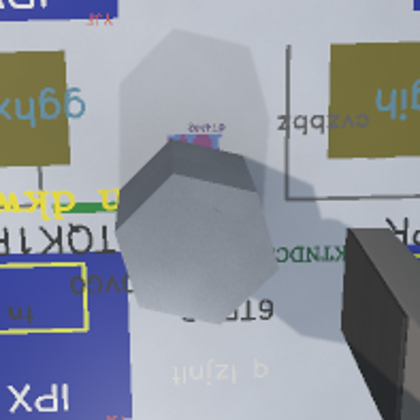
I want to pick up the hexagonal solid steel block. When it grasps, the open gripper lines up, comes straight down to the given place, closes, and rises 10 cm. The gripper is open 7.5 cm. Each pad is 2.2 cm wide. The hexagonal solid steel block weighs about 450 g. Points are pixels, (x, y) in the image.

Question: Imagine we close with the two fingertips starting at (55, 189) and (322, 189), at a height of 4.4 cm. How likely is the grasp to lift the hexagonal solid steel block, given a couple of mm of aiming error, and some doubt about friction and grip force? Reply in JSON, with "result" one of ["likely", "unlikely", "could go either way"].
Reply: {"result": "unlikely"}
